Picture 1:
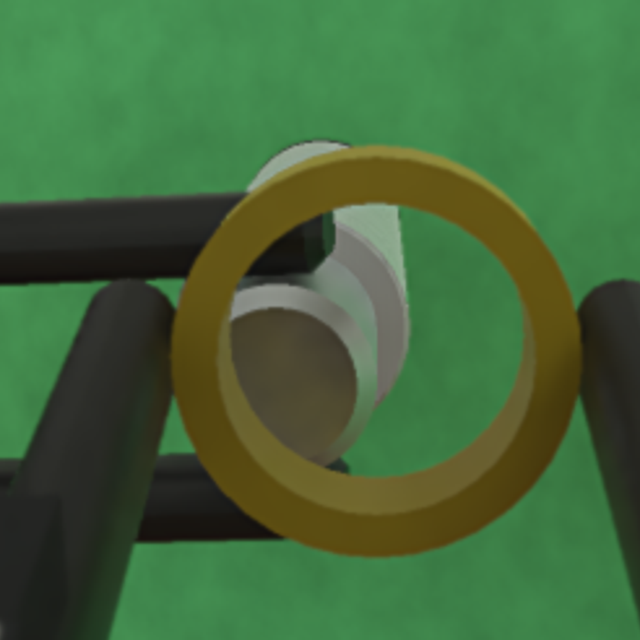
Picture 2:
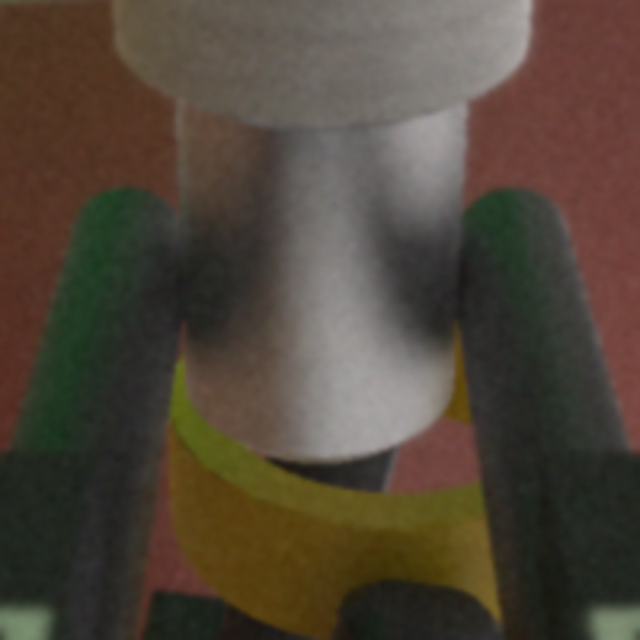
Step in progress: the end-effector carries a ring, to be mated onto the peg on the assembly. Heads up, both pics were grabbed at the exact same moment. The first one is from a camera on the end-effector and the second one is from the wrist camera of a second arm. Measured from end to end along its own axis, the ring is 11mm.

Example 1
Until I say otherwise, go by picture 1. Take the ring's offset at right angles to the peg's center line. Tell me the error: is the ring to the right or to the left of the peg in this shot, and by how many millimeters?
To the right, 9.8 millimeters
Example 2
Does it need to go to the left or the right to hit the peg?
left
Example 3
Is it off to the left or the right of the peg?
right
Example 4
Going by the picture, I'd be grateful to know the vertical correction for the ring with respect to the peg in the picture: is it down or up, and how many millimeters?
Down, 6.3 mm
